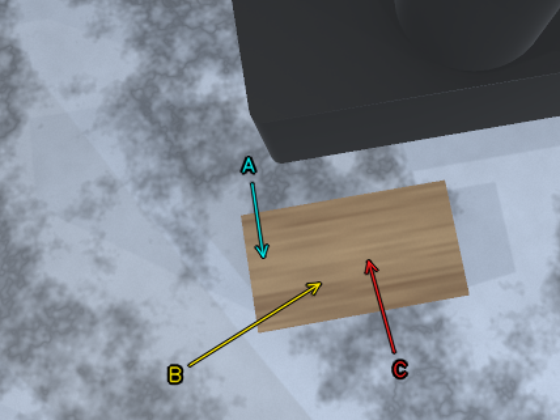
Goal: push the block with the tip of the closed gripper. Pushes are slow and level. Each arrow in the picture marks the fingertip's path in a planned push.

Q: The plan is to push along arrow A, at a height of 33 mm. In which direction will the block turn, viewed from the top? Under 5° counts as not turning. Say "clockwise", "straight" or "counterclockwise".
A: counterclockwise

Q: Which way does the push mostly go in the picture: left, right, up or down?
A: down

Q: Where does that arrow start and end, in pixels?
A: From (252, 183) to (263, 256)
